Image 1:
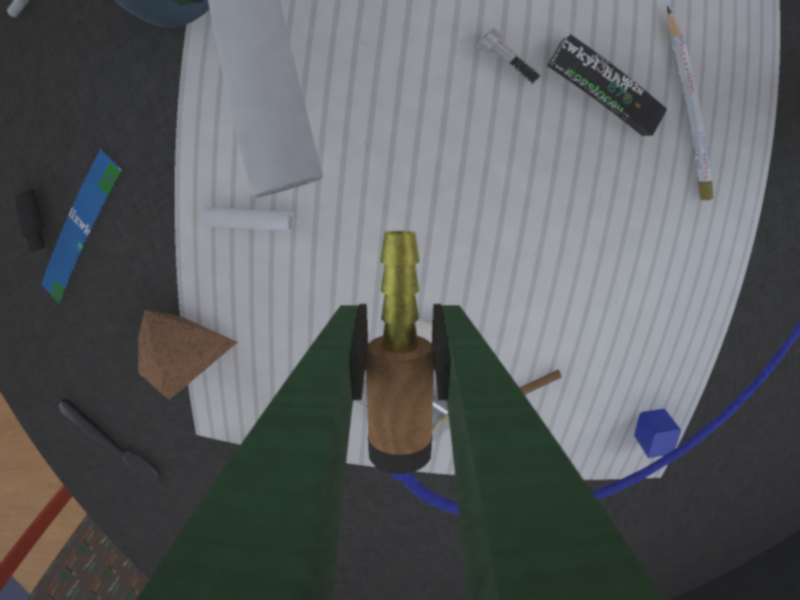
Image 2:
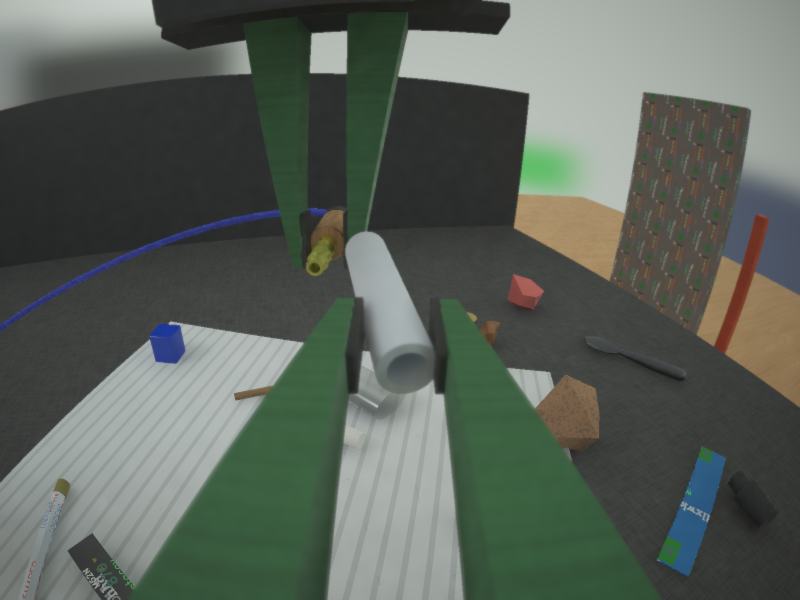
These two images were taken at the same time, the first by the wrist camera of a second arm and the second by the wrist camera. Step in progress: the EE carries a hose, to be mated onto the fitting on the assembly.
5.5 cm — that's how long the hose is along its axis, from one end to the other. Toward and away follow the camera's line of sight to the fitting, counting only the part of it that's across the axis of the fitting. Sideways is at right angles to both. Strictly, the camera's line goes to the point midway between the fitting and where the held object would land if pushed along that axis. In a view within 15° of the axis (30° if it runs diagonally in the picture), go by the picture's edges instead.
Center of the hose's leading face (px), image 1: (288,188)
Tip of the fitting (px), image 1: (400,232)
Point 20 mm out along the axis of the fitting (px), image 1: (400,122)
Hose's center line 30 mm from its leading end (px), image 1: (248,21)
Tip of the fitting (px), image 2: (314,267)
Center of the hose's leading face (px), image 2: (365,250)
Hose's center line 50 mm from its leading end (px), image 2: (401,353)
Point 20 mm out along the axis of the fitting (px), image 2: (299,296)
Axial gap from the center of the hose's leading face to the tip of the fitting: 9.1 mm
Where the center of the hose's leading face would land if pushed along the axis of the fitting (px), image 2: (368,239)
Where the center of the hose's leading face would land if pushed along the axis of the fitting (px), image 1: (290,243)

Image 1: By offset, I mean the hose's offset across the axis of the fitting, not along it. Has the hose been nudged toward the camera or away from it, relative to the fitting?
Toward it

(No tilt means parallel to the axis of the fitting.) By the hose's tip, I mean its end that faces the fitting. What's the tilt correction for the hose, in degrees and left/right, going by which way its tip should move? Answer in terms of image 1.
13° left

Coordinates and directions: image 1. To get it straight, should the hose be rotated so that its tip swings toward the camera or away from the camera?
Away from the camera

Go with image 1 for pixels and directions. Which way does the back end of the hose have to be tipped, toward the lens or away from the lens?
Toward the lens
